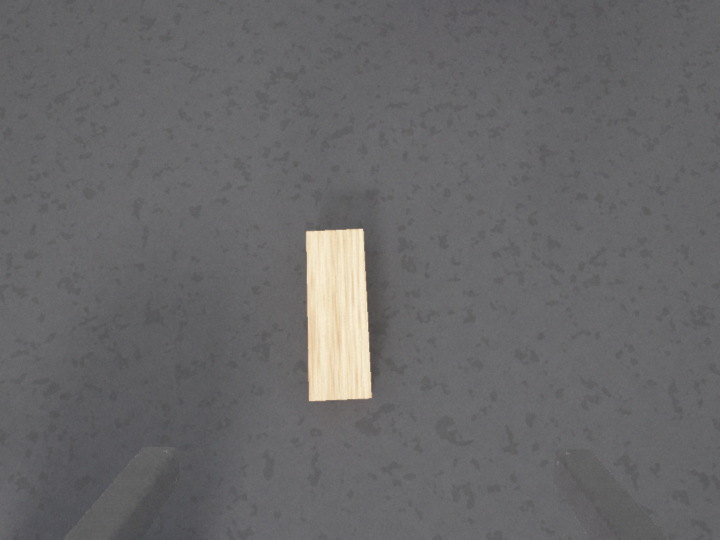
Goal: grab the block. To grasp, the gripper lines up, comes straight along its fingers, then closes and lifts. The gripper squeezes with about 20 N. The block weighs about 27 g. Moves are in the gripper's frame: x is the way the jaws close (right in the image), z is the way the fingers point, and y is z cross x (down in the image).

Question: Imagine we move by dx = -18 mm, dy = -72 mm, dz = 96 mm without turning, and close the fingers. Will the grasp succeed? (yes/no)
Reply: no

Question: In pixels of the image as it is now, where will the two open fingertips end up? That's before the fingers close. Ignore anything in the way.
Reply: (211, 202) and (441, 201)

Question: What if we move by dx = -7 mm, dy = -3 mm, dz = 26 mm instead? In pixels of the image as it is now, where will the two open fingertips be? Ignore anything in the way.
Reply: (190, 410) and (503, 412)

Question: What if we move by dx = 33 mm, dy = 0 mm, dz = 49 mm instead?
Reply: (312, 391) and (587, 392)
